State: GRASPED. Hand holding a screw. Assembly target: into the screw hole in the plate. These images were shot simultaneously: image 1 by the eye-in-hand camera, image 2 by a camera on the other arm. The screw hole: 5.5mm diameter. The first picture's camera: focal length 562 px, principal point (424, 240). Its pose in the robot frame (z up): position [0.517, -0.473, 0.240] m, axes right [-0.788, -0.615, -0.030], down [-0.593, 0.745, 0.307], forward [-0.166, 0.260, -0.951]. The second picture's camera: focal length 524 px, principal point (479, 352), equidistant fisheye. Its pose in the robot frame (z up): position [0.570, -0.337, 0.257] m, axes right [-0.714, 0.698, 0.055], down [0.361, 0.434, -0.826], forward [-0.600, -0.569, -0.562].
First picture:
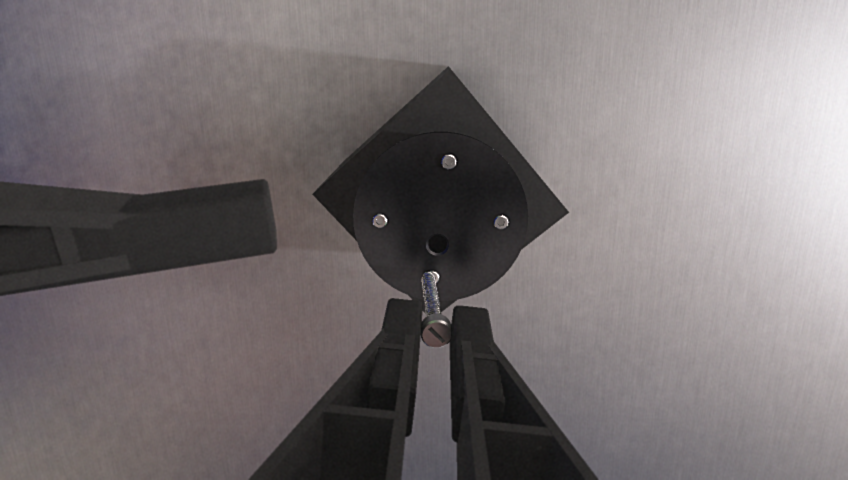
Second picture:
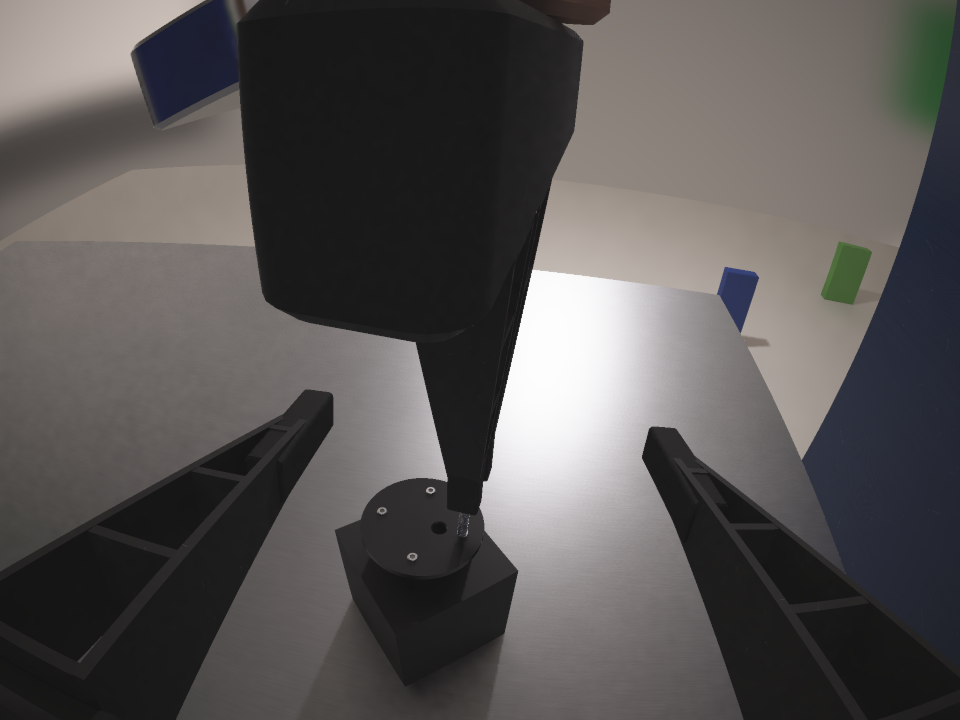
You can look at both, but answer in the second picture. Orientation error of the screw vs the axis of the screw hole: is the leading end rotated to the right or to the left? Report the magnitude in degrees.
Left, 3°
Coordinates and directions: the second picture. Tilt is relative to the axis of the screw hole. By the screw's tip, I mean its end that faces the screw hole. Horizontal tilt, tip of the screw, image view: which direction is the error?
Left
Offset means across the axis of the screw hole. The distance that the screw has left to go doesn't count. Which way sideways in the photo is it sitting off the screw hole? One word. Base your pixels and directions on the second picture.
right
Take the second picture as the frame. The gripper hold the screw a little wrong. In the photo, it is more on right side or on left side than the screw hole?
Right side
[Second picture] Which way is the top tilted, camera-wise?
Away from the camera.
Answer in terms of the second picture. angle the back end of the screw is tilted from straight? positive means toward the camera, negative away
-5°
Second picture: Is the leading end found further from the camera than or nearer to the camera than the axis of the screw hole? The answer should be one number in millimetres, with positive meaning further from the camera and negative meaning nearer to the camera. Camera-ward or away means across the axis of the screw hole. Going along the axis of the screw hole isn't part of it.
-4
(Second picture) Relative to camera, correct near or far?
Far
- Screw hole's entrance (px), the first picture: (437, 244)
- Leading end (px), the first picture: (427, 277)
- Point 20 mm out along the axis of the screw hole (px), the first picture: (436, 269)
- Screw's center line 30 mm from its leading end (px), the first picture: (435, 328)
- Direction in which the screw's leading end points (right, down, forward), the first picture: [-0.06, -0.35, 0.94]
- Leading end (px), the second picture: (461, 533)
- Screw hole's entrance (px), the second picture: (439, 527)
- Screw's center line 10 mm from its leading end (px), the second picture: (464, 516)
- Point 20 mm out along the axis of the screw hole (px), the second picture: (439, 496)
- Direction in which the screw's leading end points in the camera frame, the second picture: [-0.11, 0.86, 0.49]
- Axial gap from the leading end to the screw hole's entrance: 2 mm
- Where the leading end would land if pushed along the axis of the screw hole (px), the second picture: (461, 536)
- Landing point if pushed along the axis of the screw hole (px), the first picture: (428, 275)
